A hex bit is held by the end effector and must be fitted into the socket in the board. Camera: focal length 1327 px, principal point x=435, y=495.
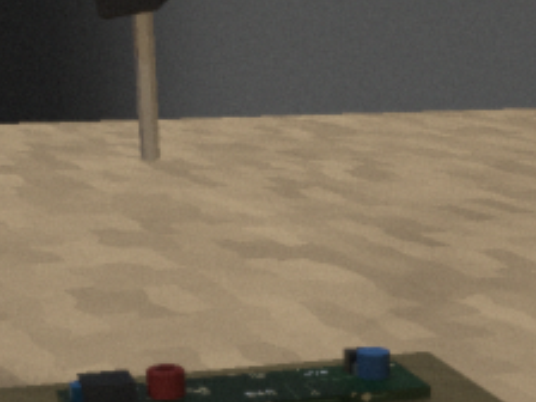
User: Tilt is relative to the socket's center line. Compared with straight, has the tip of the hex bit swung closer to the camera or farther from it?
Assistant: farther
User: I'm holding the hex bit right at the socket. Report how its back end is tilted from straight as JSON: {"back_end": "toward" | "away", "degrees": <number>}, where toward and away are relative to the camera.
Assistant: {"back_end": "toward", "degrees": 11}
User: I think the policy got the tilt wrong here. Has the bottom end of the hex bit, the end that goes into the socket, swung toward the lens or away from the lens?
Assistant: away
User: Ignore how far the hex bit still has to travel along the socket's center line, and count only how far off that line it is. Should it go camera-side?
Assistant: Yes.
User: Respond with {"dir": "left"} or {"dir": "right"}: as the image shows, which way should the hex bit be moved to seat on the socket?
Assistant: {"dir": "right"}
